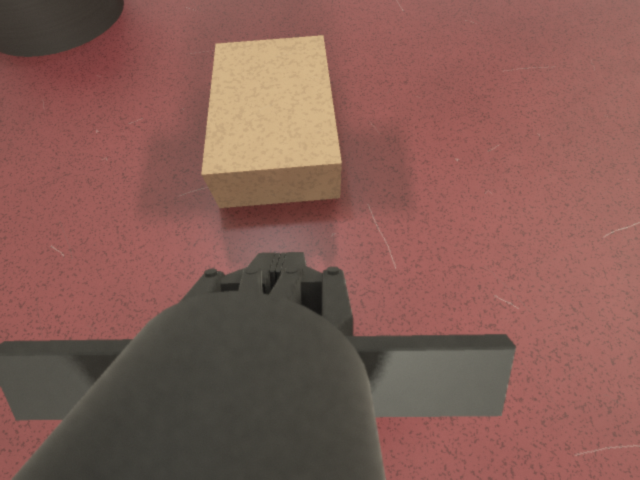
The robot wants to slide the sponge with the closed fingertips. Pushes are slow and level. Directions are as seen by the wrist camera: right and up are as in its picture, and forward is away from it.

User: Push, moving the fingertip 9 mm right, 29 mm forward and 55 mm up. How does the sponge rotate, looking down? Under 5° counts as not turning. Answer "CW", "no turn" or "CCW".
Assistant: CCW

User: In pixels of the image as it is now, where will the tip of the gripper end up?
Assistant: [304, 163]
